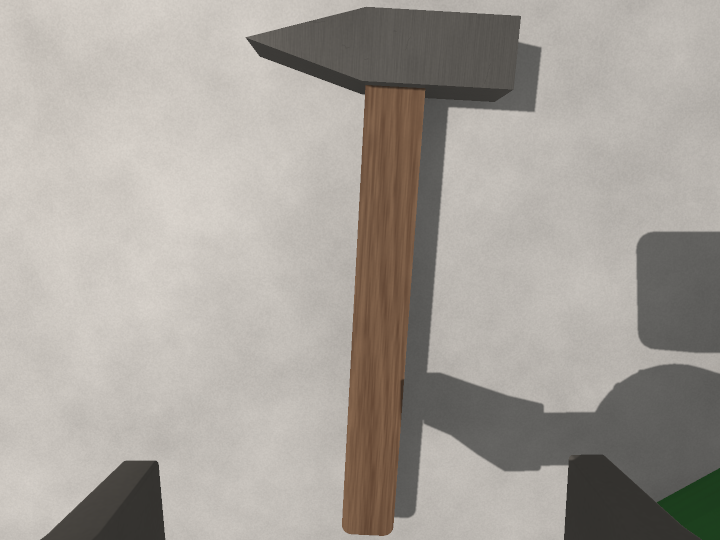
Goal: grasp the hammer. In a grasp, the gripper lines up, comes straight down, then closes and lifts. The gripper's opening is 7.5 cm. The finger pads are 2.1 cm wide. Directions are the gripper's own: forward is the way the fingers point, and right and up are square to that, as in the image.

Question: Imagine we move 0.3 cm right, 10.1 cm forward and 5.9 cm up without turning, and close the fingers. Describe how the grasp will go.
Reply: It's held firmly, and lifts cleanly.

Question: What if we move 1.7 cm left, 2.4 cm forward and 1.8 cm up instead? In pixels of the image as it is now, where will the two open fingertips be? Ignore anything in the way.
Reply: (124, 374) and (451, 369)
